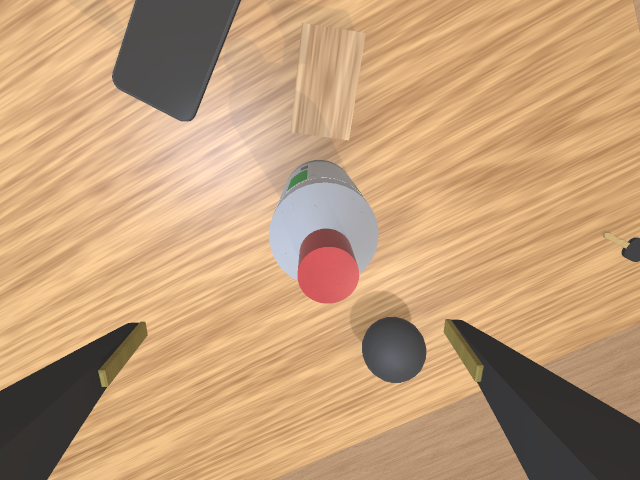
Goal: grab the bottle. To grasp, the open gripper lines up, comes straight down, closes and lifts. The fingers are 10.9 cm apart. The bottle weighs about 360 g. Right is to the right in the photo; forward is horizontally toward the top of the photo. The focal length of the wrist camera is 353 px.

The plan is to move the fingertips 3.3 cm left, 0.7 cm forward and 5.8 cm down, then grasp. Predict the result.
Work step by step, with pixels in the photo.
Open fingertips: (128, 253) and (341, 252)
Their height above the table: 16.4 cm
Way in: a finger hits the bottle at (349, 266).
Answer: A finger hits the bottle on the way in.
